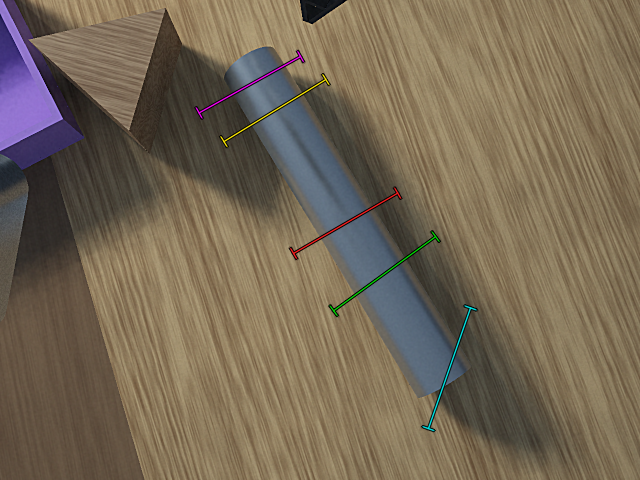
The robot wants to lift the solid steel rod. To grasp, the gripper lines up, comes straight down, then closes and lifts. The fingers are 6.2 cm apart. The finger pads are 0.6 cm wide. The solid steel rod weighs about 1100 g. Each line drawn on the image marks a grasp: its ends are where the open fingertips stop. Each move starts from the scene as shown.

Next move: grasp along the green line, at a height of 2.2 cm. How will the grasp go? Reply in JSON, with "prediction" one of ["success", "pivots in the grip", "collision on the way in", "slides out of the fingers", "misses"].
{"prediction": "slides out of the fingers"}

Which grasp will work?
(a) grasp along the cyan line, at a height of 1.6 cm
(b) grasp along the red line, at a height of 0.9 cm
(b)

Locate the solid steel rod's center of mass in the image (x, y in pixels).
[343, 218]
